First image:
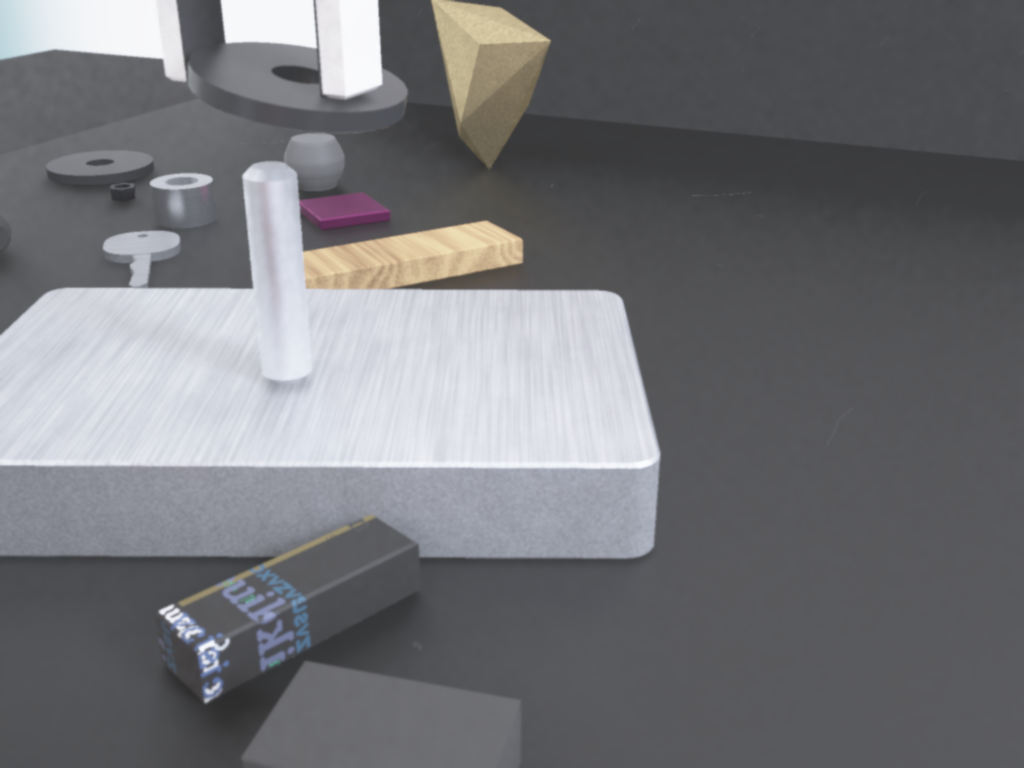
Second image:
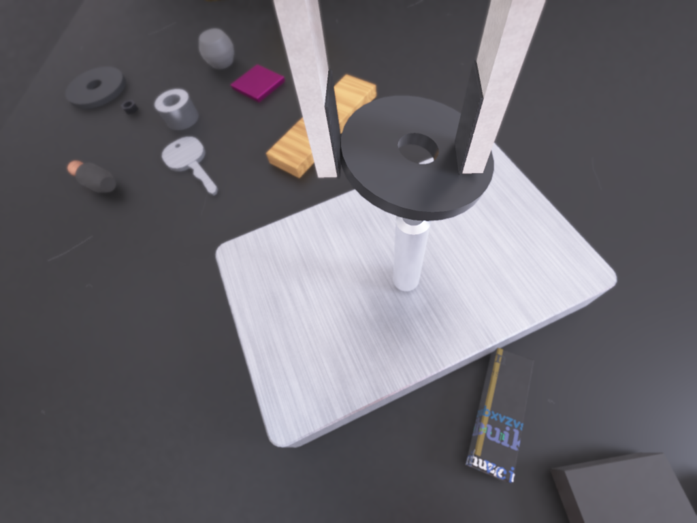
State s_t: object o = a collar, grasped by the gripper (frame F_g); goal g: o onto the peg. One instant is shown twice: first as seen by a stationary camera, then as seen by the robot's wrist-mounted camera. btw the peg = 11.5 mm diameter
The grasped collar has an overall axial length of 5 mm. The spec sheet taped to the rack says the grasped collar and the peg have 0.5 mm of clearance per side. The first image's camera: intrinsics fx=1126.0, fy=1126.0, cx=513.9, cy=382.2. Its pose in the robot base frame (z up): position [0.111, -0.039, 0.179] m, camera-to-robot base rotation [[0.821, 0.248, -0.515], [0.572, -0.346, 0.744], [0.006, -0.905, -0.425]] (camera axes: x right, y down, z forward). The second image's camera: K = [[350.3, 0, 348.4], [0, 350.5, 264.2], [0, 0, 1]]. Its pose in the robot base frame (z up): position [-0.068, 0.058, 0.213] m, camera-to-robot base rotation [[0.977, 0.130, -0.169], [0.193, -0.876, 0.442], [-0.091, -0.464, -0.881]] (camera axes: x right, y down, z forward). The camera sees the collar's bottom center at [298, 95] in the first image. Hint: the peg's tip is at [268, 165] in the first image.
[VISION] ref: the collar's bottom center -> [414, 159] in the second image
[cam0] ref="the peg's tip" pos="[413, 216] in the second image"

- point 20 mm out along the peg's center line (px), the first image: [260, 70]
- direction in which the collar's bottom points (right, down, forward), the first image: [-0.19, 0.85, 0.49]
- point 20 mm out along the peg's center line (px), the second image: [418, 174]
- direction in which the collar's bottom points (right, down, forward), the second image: [-0.11, 0.46, 0.88]
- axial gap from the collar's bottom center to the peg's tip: 12.8 mm
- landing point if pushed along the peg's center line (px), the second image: [411, 186]
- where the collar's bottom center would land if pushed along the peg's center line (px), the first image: [302, 153]

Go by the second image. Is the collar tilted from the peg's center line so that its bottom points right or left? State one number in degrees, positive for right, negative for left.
-11

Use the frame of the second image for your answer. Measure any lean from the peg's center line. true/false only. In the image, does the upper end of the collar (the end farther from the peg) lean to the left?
false

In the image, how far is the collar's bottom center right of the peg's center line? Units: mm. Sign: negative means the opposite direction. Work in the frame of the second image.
-1.8

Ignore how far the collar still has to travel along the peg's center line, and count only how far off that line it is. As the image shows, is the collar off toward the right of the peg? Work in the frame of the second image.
No

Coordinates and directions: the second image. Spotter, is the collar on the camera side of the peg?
No

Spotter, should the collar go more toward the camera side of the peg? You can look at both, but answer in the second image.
Yes

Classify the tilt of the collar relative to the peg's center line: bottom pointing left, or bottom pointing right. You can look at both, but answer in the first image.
left

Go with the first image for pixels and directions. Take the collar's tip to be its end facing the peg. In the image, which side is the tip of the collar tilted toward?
Left

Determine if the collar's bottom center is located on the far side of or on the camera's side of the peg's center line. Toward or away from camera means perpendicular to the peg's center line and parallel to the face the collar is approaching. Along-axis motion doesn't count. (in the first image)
far side
